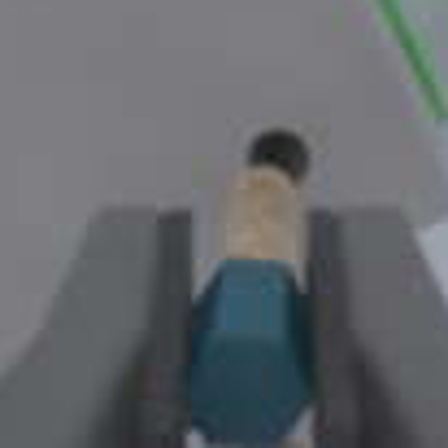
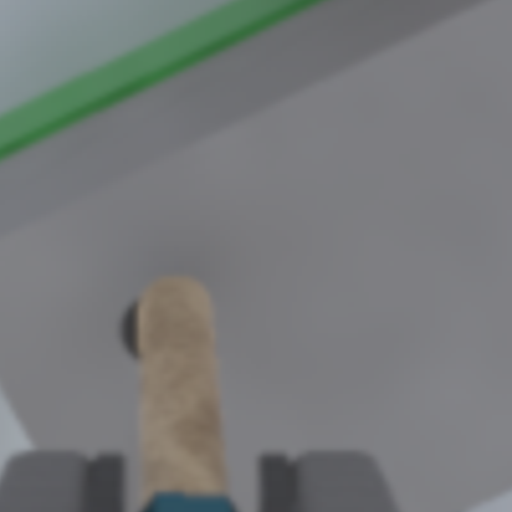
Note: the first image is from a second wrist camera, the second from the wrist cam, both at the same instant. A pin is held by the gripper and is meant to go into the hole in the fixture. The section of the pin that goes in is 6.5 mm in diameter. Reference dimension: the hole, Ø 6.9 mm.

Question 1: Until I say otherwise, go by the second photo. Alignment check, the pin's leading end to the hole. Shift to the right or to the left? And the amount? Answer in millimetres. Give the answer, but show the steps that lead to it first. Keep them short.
Tip at (175, 308), hole at (157, 330)
Gap along the axis ≈ 2.8 mm
Pushed straight in, it lands at (174, 298)
Its miss has a component of 17.8 px to the right
Scale that way ≈ 10.95 px/mm
Offset = 17.8 / 10.95 = 1.6 mm
=> left, 1.6 mm
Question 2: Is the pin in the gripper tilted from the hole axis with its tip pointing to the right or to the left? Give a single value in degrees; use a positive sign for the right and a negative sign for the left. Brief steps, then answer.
Tip at (175, 308)
30 mm back along its center line: (184, 481)
If it were straight, that would be at (180, 439)
The difference has a component of 2.9 px to the right
At about 13.38 px/mm, that's 2.9 / 13.38 = 0.2 mm
Its rear end leans asin(0.2 / 30) = 0° that way
=> 0
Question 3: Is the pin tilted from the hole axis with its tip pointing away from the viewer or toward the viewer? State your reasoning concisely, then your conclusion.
If it were straight, the pin would be seen about 19° from end-on
It's seen about 26° from end-on
Its rear end leans 26 - 19 = 7° away from the viewer, so its tip points toward the viewer
=> toward
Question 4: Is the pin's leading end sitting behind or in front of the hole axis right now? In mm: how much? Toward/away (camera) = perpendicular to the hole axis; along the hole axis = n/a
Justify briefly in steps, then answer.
The second photo: tip at (175, 308), hole at (157, 330)
The first photo: tip at (263, 195), hole at (278, 159)
Let g be the gap along the axis, d the offset away from the second photo's camera, and s the offset to the right in the second photo
s ≈ 1.6 mm
In the second photo it looks -1.9 mm out along the axis: 0.33 g + 0.94 d - 0.01 s = -1.9
In the first photo it looks 3.8 mm out along the axis: 0.33 g - 0.94 d + 0.03 s = 3.8
Solving: g = 2.8 mm, d = -3.0 mm
=> in front, 3.0 mm
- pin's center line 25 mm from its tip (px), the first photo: (257, 262)
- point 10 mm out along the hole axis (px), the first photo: (277, 192)
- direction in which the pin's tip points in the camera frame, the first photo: [0.03, -0.08, 1.00]
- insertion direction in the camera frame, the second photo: [-0.02, -0.23, 0.97]
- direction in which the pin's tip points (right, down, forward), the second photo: [-0.03, -0.34, 0.94]
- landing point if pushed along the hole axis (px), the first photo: (263, 186)
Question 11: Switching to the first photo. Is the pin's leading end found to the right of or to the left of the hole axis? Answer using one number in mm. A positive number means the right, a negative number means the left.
-1.5
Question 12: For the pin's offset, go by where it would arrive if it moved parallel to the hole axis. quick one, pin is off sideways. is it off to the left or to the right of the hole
to the left
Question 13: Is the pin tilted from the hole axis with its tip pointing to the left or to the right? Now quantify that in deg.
right, 1°
